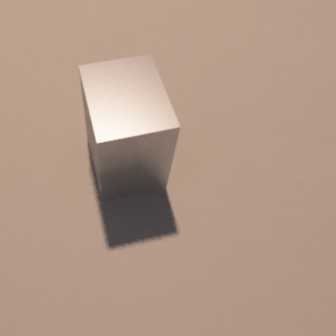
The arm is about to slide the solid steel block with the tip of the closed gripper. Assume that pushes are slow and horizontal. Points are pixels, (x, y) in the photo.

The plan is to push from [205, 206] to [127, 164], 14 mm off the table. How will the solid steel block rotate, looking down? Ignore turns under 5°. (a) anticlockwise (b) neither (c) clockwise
c
